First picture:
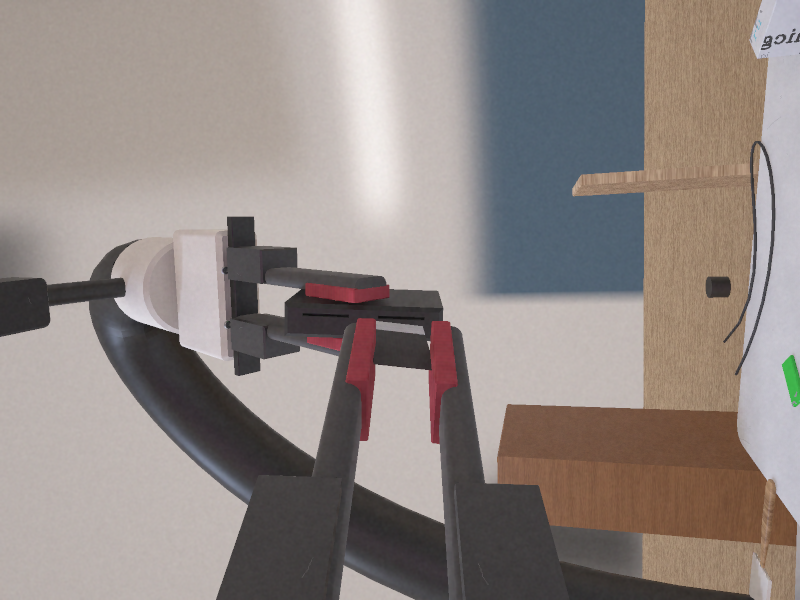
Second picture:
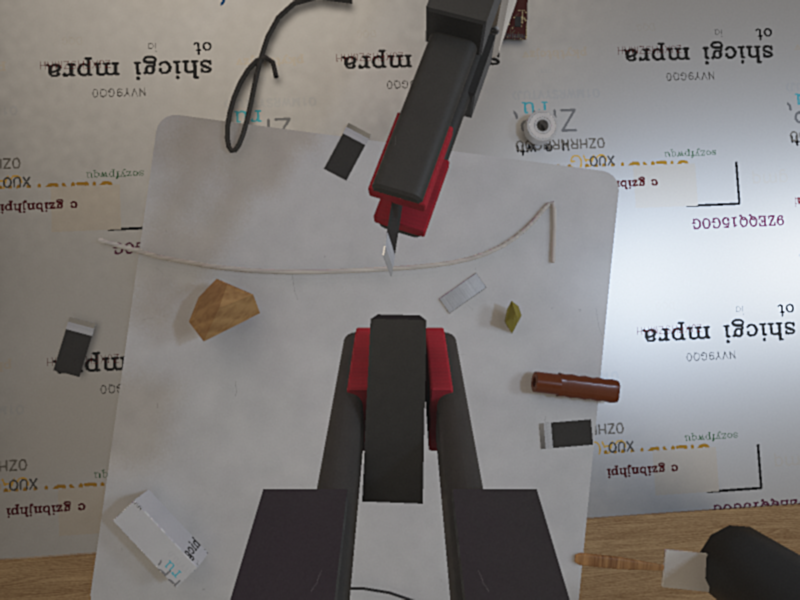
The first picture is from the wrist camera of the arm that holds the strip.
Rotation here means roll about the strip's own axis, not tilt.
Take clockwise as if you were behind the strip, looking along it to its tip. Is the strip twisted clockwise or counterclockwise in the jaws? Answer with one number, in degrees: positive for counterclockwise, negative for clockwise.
-6

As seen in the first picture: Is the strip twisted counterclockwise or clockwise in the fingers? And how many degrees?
6° clockwise

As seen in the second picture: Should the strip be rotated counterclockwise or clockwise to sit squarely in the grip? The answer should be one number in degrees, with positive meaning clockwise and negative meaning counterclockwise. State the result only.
6
